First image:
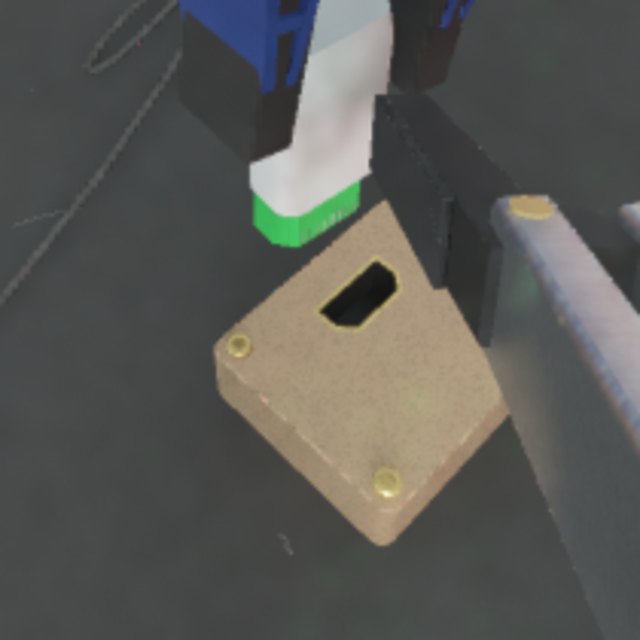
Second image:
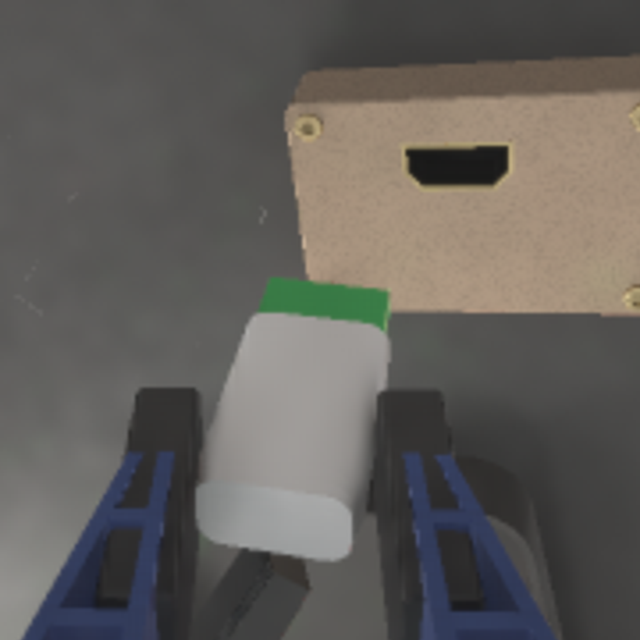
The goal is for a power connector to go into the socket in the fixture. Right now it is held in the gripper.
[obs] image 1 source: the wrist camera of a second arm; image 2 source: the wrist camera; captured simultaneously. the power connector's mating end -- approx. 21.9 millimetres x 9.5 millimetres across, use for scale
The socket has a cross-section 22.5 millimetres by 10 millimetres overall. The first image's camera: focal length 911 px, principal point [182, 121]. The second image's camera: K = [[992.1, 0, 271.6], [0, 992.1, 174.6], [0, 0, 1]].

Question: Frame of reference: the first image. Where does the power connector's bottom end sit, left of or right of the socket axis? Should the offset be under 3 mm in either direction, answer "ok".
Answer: left

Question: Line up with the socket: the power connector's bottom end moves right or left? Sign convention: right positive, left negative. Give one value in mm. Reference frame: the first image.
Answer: 13

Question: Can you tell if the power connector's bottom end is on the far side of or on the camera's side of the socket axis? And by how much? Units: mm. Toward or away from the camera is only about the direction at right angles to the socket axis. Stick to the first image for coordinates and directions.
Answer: camera's side, 17 mm

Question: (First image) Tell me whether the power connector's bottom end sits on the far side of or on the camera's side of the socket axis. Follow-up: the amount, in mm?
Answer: camera's side, 17 mm

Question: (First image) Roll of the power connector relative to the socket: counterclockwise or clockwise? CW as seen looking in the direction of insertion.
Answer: clockwise
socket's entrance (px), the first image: [362, 296]
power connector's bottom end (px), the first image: [312, 214]
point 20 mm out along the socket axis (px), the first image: [368, 250]
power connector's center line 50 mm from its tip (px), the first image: [321, 23]
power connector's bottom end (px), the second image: [329, 304]
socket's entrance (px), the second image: [457, 167]
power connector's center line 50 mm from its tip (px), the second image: [274, 512]
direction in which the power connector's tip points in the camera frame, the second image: [0.20, -0.47, 0.86]
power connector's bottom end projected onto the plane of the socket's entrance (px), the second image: [364, 169]
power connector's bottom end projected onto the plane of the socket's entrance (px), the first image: [306, 348]
